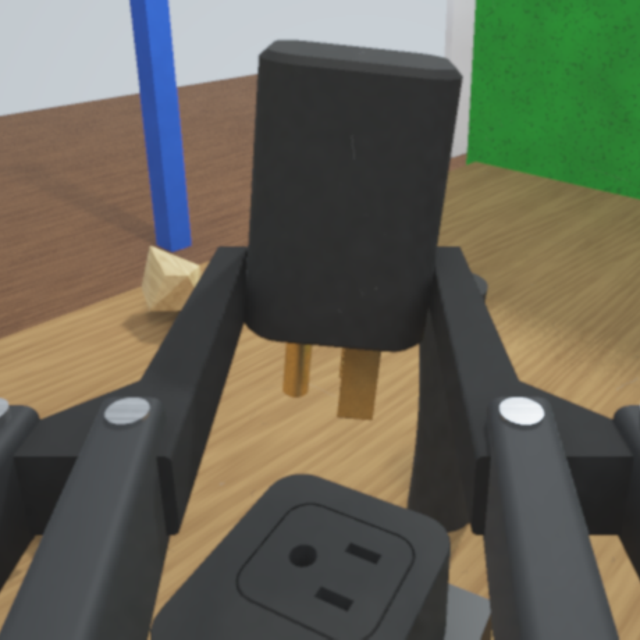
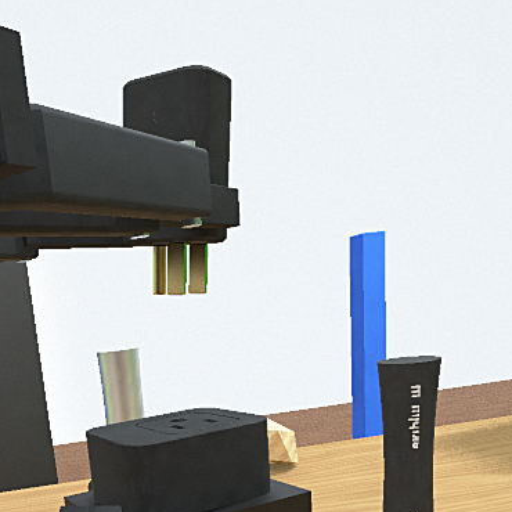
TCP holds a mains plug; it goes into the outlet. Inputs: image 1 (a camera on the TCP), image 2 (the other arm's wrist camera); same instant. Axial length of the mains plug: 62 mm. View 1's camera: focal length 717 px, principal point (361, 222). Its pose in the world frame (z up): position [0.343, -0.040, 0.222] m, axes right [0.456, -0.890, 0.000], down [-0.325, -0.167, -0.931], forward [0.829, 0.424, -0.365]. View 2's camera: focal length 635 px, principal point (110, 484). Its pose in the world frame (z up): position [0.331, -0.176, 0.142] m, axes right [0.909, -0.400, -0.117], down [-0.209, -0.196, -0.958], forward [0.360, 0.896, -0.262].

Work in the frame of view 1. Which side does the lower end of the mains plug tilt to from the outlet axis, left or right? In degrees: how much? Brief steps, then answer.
Lower end at (327, 394)
50 mm back along its center line: (354, 128)
If it were straight, that would be at (321, 128)
The difference has a component of 33.0 px right
At about 6.28 px/mm, that's 33.0 / 6.28 = 5.3 mm
Its top leans asin(5.3 / 50) = 6° that way, so its lower end points left
So: 6° left
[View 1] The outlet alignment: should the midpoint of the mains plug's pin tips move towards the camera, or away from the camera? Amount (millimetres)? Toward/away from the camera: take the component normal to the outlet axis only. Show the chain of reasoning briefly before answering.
View 1: lower end at (327, 394), outlet at (327, 565)
View 2: lower end at (174, 294), outlet at (186, 422)
Let g be the gap along the axis, d the offset away from view 1's camera, and s the offset to the right in view 1
s ≈ 0.7 mm
In view 1 it looks 28.3 mm out along the axis: 0.68 g + 0.73 d = 28.3
In view 2 it looks 42.4 mm out along the axis: 0.98 g + 0.16 d - 0.09 s = 42.4
Solving: g = 43.6 mm, d = -1.9 mm
So: 1.9 mm away
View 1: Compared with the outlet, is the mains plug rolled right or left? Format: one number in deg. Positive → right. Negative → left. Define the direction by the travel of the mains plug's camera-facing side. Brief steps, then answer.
Across its lower end, its midline runs from (282, 390) to (371, 398)
Matched to the outlet, that would run from (289, 380) to (366, 410)
So it's rolled about 27° right
So: 27
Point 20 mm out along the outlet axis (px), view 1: (325, 489)
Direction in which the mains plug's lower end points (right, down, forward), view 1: [-0.10, 0.94, 0.34]
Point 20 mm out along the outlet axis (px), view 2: (181, 365)
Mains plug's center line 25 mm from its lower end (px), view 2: (175, 212)
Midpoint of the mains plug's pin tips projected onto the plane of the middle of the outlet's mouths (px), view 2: (185, 423)
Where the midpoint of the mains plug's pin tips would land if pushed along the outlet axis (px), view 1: (330, 572)
